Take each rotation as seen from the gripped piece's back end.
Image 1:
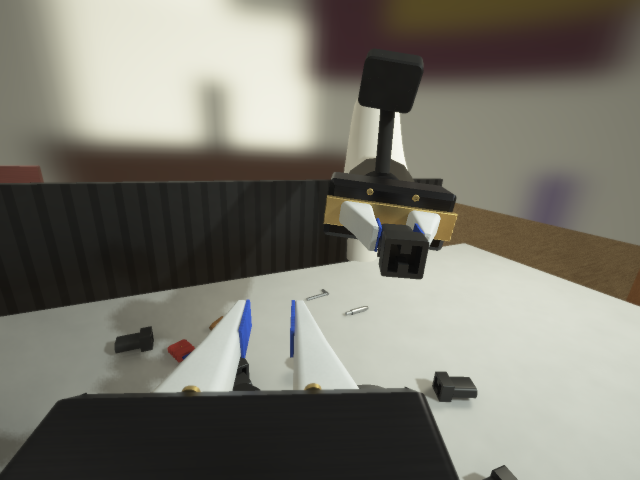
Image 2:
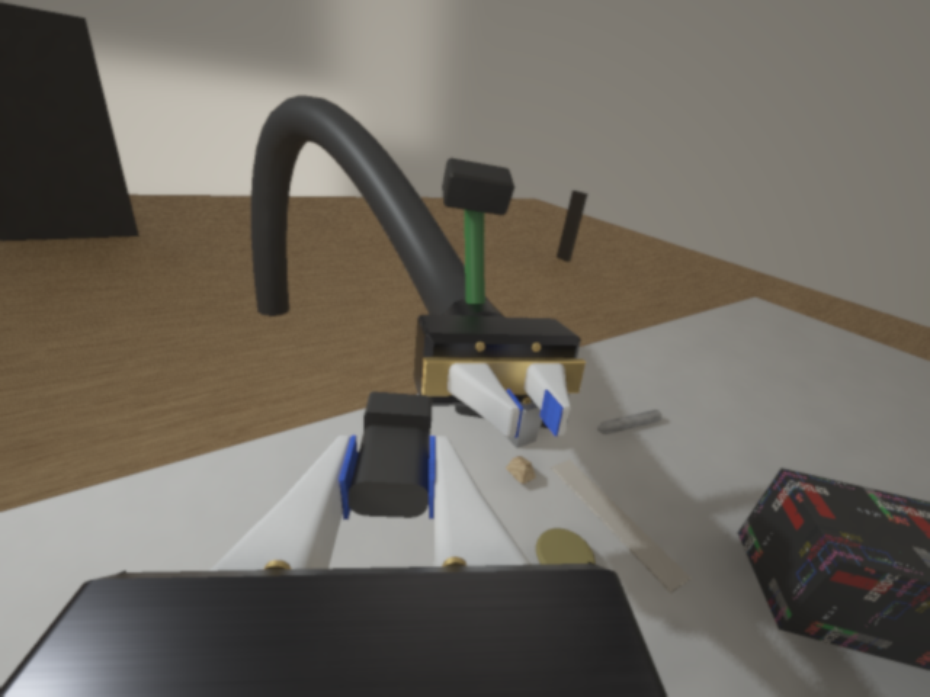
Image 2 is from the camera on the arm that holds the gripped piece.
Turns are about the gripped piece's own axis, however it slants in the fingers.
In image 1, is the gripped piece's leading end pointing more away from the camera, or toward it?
toward

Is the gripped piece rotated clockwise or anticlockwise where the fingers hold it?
clockwise
